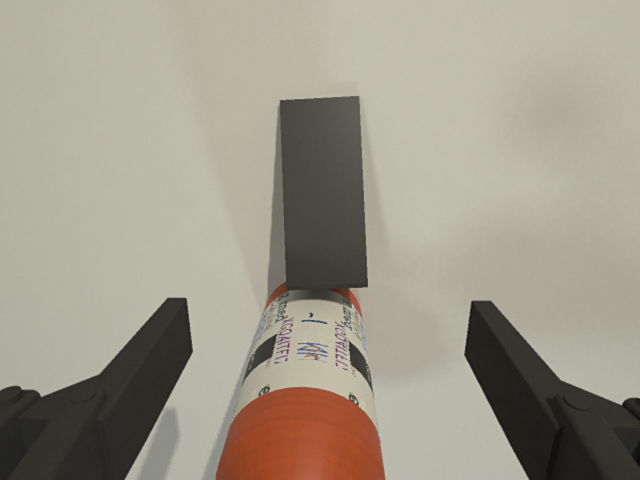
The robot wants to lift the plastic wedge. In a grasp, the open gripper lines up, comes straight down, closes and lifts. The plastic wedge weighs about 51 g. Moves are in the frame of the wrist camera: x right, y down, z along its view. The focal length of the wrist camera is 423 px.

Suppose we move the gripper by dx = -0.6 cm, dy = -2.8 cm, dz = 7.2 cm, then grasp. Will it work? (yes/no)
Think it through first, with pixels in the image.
Open fingertips: (224, 237) and (403, 238)
Their height above the table: 1.2 cm
Way in: clear.
The fingers overlap it by 2.3 cm from their tips.
Width at the pads: 3.5 cm
Once gripped, the pads press on it head-on.
Weight: about 51 g
Center of mass: (324, 212), 1.3 cm horizontally from the middle of where it's gripped
The pads can hold that.
Answer: yes
